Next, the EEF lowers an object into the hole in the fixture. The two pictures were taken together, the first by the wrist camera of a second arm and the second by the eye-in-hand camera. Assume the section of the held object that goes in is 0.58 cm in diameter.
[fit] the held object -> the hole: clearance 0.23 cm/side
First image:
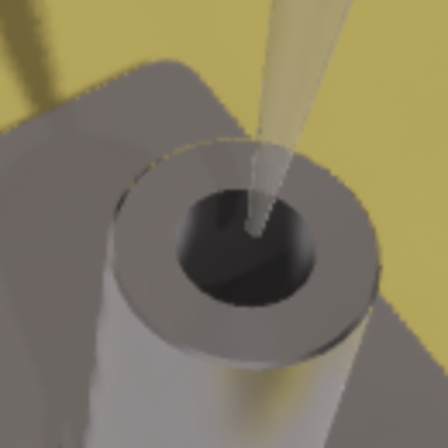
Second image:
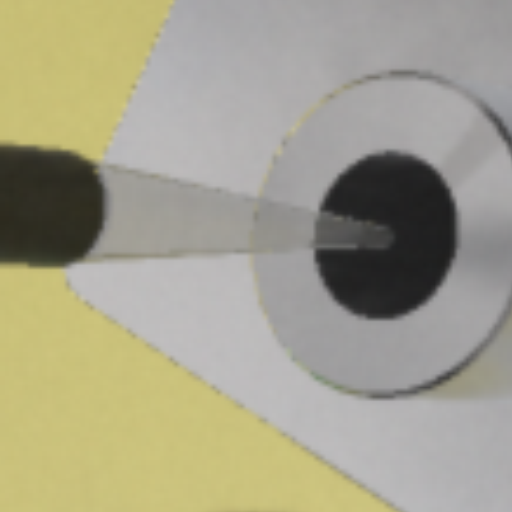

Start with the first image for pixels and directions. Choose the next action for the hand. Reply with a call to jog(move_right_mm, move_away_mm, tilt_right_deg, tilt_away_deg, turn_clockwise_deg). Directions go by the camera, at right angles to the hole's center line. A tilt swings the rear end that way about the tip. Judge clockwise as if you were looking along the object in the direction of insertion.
jog(-0.3, -0.7, 0, 0, 0)
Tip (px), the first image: (254, 230)
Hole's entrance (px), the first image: (245, 247)
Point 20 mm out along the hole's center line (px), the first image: (283, 82)
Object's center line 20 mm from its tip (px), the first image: (295, 62)
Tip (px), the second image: (384, 236)
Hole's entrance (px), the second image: (384, 236)
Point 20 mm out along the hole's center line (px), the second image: (207, 218)
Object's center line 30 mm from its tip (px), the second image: (106, 213)
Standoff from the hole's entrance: 1.4 mm
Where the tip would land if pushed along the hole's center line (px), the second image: (395, 237)
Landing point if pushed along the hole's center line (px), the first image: (251, 240)
